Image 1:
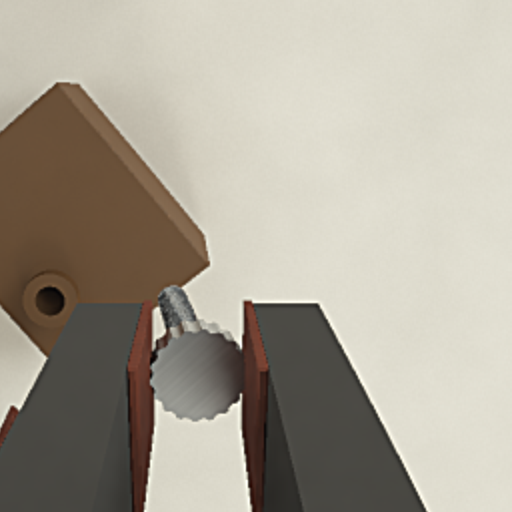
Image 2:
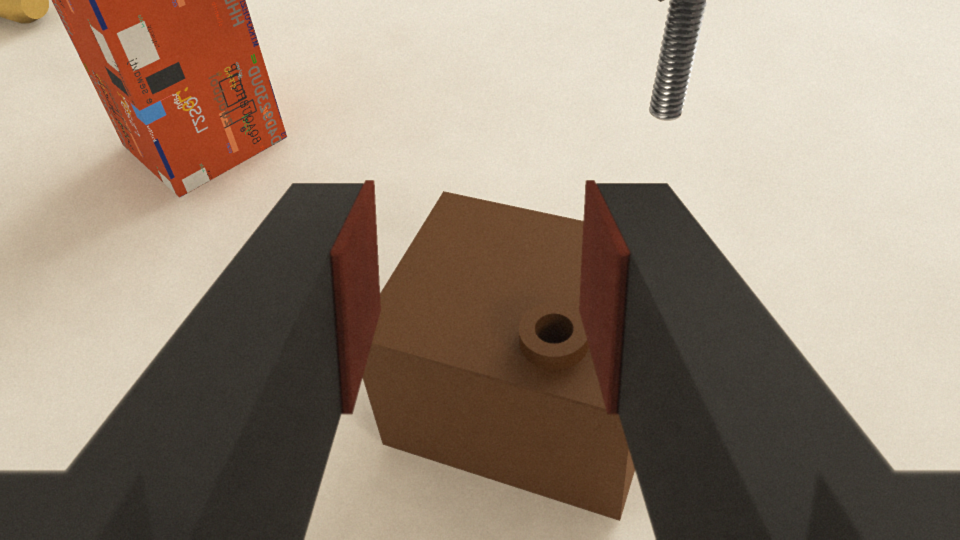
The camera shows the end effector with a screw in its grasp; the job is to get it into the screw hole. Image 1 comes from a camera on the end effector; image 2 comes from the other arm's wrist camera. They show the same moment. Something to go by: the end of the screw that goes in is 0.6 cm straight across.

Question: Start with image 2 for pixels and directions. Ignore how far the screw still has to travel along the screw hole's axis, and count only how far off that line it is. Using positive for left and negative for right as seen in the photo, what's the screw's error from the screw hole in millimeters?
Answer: -17.8 mm
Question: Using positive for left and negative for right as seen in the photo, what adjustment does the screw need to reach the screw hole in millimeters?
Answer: +17.8 mm
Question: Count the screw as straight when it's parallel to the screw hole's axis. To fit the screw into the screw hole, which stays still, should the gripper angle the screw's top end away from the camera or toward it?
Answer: Angle the top end 3.1 degrees toward the camera.
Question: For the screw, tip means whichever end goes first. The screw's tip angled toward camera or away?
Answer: toward
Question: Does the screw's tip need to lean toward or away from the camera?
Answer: It needs to lean away from the camera.
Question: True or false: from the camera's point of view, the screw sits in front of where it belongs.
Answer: False
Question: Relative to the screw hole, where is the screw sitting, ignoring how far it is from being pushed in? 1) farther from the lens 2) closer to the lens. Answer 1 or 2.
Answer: 1
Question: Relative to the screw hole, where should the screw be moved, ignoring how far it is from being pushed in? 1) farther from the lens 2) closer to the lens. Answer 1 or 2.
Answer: 2
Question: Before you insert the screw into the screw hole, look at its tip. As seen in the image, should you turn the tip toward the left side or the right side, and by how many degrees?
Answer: The right side, 4.8 degrees
